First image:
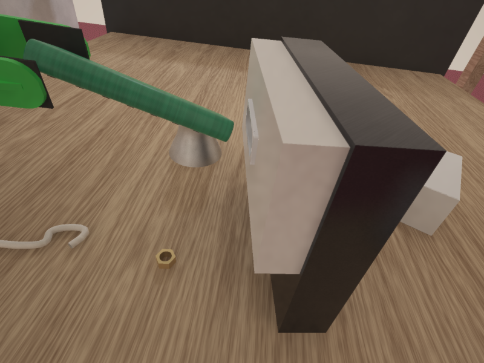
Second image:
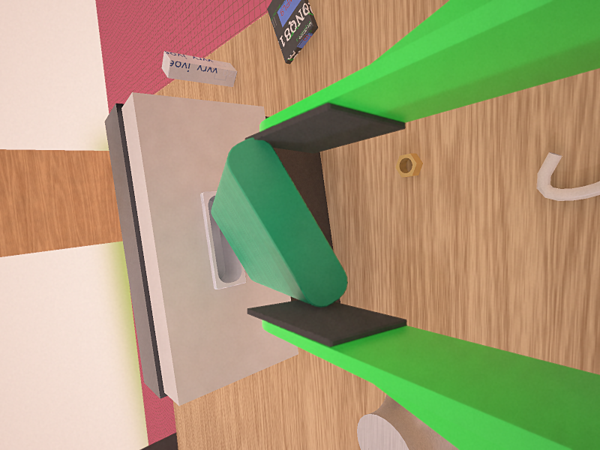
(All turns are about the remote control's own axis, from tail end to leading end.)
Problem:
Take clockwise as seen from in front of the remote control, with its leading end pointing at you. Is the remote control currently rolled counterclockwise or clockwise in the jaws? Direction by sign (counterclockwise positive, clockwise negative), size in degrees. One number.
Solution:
-29.7

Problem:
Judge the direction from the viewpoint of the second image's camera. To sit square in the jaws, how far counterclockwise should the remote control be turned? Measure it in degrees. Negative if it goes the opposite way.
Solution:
-29.7
